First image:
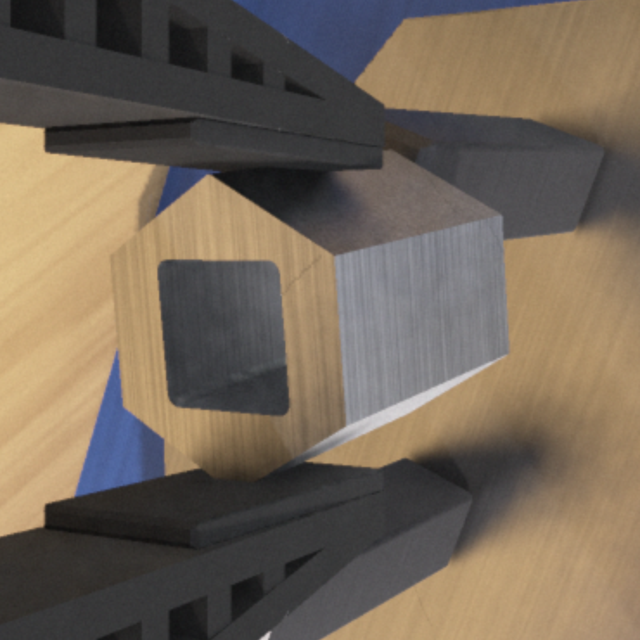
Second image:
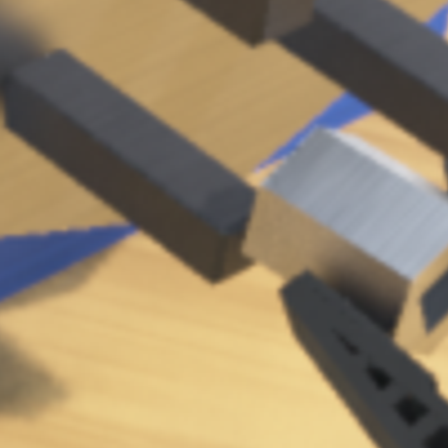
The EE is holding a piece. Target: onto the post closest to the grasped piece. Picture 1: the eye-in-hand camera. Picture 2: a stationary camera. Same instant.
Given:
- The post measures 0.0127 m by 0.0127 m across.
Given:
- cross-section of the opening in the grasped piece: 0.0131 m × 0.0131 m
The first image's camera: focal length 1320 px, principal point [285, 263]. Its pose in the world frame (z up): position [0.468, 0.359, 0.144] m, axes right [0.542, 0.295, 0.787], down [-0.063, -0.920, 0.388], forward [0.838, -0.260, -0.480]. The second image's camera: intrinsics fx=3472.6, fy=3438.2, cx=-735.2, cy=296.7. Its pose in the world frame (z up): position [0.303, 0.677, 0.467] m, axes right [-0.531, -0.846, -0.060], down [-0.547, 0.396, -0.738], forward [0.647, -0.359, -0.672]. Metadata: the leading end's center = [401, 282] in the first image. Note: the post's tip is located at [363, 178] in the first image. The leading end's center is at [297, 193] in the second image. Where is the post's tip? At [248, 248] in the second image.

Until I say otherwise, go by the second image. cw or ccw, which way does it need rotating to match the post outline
cw

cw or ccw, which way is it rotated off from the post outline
ccw

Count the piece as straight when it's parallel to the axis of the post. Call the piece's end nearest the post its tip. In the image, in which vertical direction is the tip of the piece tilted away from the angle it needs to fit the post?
Down

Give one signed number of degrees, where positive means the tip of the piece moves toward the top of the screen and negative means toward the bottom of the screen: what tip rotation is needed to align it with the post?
3.3

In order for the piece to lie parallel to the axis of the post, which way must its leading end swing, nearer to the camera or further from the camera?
Further

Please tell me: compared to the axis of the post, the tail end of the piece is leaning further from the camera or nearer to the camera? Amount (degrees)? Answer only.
Further, 3.4 deg
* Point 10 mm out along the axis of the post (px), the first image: [314, 179]
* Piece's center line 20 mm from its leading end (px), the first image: [293, 314]
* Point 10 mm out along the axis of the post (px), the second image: [292, 281]
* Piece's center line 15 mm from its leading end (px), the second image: [370, 239]
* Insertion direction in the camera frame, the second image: [-0.53, -0.55, 0.65]
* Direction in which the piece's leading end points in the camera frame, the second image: [-0.60, -0.52, 0.61]
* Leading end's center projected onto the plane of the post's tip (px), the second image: [293, 189]
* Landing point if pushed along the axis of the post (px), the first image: [406, 281]

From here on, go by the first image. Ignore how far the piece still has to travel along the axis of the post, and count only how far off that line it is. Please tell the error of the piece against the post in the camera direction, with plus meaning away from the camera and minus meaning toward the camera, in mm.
-4 mm

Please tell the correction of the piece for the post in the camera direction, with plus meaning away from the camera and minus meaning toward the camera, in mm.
+4 mm

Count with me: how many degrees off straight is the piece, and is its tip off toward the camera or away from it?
2.3 degrees, toward the camera.

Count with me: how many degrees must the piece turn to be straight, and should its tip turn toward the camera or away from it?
2.3 degrees, away from the camera.
